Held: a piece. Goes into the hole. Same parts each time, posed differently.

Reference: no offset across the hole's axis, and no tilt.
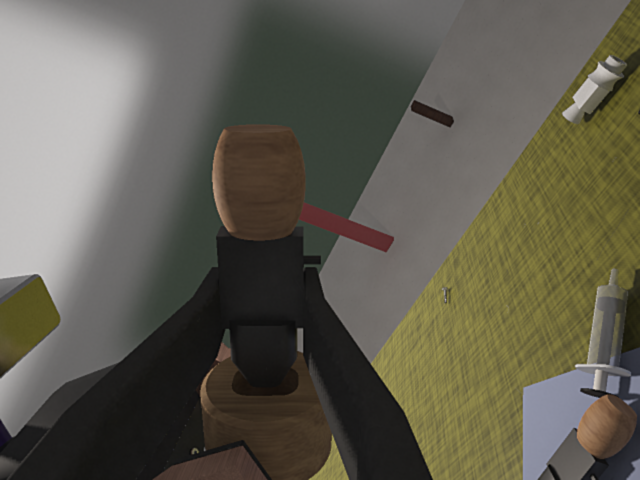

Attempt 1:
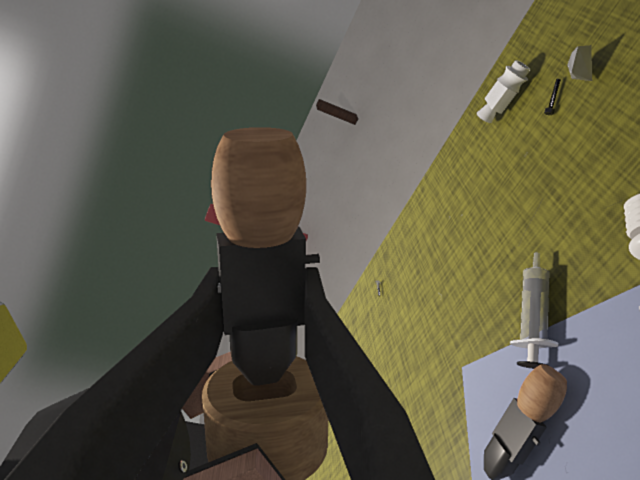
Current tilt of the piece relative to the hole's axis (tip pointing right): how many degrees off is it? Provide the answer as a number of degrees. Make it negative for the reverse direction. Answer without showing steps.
0
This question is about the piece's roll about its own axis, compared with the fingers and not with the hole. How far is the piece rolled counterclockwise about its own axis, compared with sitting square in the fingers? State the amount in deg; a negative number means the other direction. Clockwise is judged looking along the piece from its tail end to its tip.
13
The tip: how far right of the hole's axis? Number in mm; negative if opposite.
0.0
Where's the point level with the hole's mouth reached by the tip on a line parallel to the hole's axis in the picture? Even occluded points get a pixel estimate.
[264, 390]
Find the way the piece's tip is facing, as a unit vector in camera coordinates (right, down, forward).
[-0.03, 0.90, 0.44]

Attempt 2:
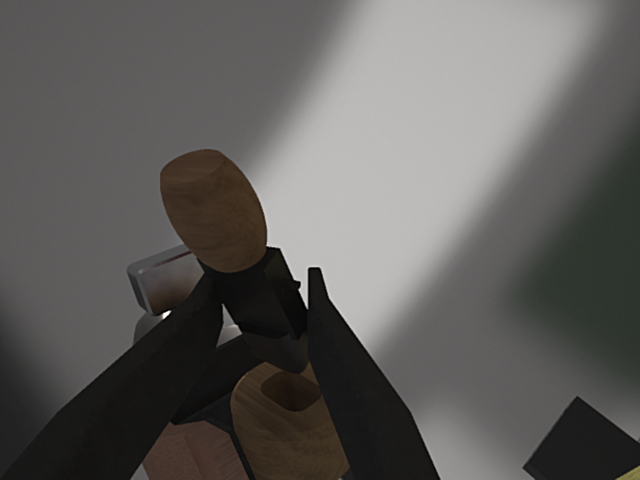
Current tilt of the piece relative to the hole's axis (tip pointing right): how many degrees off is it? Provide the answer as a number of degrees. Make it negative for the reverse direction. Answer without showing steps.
15
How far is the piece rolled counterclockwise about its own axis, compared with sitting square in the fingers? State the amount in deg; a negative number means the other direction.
-29
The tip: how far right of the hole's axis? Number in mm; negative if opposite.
2.1
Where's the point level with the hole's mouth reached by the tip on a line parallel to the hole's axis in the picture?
[296, 386]
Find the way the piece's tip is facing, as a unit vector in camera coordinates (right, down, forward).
[0.28, 0.74, 0.61]

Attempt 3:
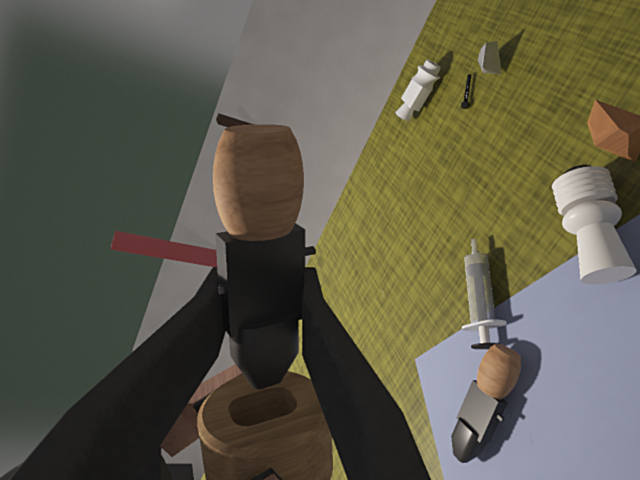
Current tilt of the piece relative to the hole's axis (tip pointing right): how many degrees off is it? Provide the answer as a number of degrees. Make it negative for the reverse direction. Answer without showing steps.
-3
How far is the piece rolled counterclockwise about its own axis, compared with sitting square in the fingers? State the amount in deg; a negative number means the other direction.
27
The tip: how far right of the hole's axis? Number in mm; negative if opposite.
1.8
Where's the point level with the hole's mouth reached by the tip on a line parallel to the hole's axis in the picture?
[267, 397]
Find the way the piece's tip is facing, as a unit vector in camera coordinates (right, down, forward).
[-0.01, 0.94, 0.35]

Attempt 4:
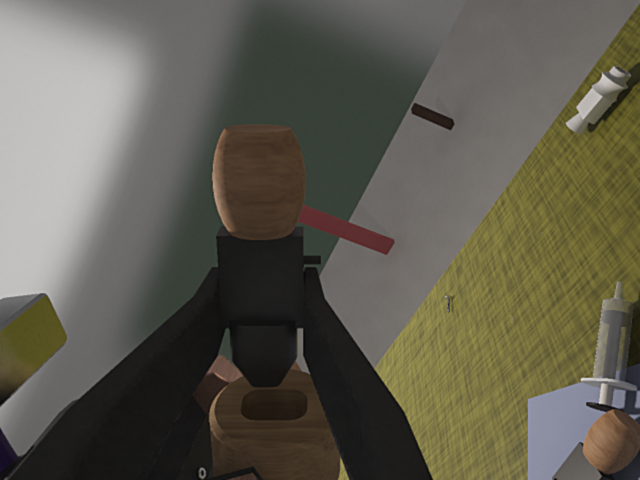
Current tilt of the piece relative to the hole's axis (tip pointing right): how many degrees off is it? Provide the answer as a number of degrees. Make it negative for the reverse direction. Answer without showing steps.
0
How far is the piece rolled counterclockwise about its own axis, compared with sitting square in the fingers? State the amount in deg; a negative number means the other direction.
0
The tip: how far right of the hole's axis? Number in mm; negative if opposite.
-2.9
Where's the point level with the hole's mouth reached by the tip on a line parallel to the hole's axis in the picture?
[266, 398]
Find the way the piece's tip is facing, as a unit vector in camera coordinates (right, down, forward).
[-0.01, 0.94, 0.35]

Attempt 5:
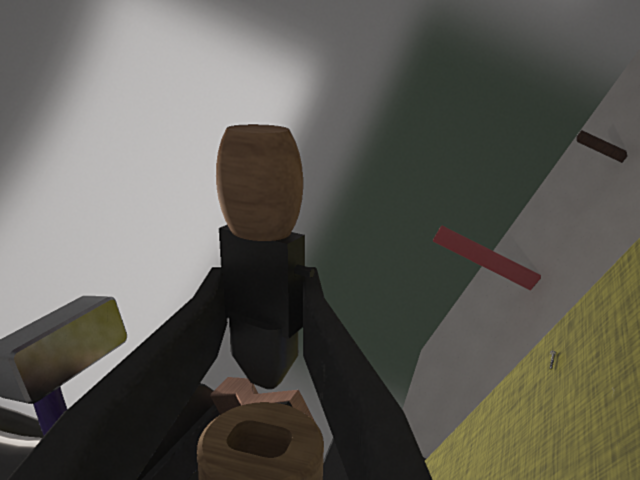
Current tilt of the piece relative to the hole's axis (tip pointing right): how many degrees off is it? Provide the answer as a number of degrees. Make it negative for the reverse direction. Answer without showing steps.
1
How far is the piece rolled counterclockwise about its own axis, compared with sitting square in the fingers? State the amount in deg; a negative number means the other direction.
-32
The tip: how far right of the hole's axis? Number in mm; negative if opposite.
2.3
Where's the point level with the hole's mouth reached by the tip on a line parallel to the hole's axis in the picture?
[265, 439]
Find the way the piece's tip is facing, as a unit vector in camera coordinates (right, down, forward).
[-0.01, 0.94, 0.35]

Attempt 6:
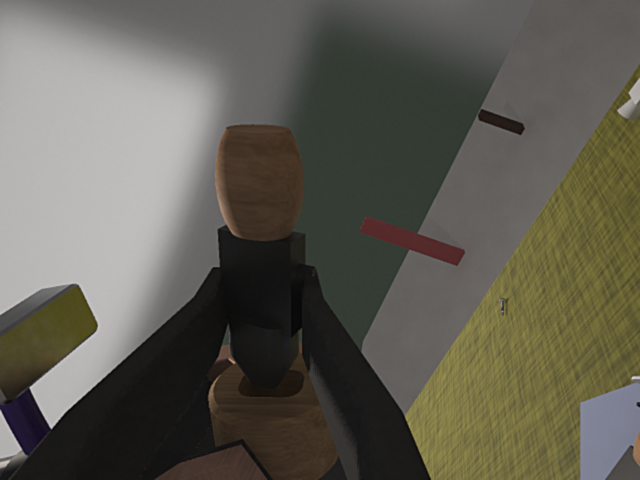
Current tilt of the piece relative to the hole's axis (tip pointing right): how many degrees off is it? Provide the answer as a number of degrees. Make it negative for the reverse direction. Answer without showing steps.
-4
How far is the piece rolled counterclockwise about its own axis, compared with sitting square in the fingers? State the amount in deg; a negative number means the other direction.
-28
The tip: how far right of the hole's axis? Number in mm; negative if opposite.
-2.0
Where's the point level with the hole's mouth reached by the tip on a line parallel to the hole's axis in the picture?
[266, 387]
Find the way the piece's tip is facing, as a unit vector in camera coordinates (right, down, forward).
[-0.01, 0.94, 0.35]

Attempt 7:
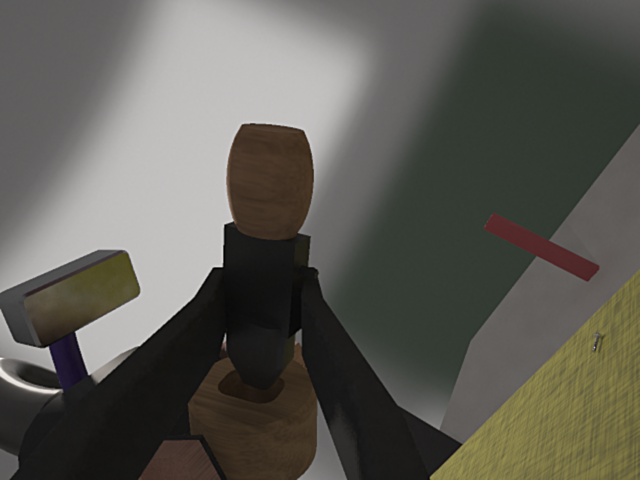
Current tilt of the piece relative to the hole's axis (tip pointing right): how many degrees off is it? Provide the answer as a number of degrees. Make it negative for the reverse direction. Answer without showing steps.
-5
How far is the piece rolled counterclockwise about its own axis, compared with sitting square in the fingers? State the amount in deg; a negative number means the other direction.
-30
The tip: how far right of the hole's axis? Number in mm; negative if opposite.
2.5
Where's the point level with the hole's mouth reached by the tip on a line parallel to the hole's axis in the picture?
[258, 392]
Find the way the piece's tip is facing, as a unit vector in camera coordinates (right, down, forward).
[-0.09, 0.94, 0.33]
